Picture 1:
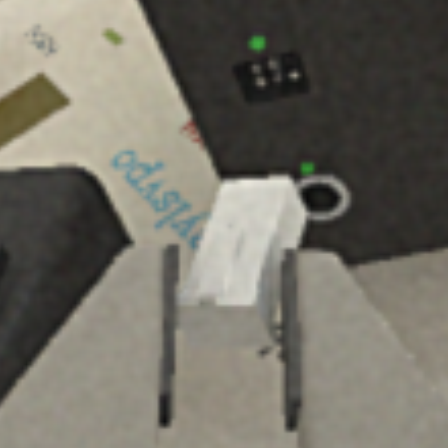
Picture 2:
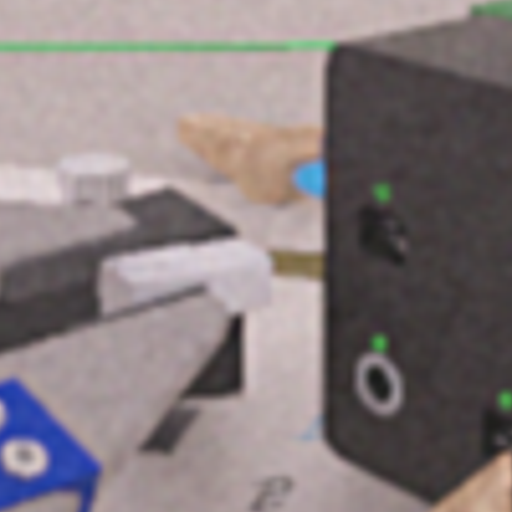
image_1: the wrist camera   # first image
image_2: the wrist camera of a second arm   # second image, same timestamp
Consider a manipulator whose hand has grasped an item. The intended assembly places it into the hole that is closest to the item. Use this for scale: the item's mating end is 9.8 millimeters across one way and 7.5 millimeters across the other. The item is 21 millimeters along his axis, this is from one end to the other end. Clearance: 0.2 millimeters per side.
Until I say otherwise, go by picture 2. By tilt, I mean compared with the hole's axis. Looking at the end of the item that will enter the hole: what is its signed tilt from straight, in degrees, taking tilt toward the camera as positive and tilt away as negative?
11°

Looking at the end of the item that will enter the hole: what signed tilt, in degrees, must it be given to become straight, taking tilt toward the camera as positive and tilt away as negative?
-11°

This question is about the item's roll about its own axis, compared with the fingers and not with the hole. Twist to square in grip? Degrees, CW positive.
+23°

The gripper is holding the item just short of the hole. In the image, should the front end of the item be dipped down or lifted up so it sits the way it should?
up

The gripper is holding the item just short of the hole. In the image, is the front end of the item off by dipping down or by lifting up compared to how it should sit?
down

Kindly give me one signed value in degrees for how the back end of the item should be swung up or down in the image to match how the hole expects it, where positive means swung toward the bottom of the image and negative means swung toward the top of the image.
+5°
